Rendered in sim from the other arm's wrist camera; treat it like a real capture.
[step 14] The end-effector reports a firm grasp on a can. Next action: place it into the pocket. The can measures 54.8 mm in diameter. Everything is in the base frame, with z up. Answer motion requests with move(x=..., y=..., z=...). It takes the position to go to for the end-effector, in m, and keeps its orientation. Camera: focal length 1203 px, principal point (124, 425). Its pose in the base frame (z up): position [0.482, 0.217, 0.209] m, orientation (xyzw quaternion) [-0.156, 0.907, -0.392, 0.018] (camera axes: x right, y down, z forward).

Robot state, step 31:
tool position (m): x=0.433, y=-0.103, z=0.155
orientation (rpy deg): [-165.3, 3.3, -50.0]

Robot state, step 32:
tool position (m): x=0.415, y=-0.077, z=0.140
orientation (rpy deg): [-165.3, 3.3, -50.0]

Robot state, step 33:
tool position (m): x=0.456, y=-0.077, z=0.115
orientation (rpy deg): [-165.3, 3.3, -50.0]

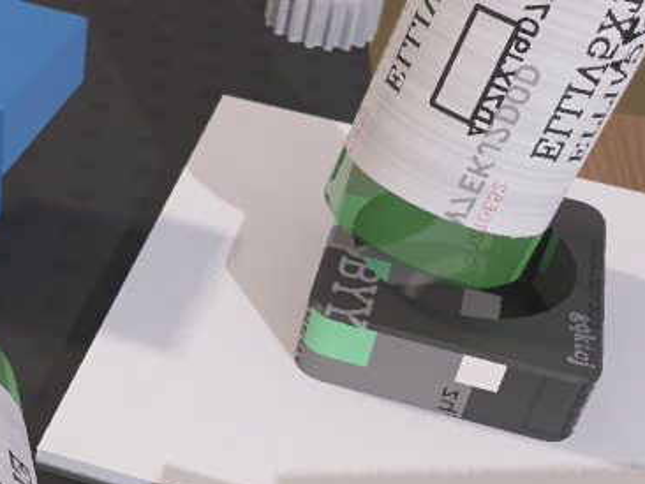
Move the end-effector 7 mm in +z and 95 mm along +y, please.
move(x=0.456, y=0.018, z=0.122)
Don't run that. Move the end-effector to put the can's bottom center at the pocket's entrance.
move(x=0.443, y=-0.087, z=0.108)
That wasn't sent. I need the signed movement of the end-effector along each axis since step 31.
x=0.023, y=0.026, z=-0.040
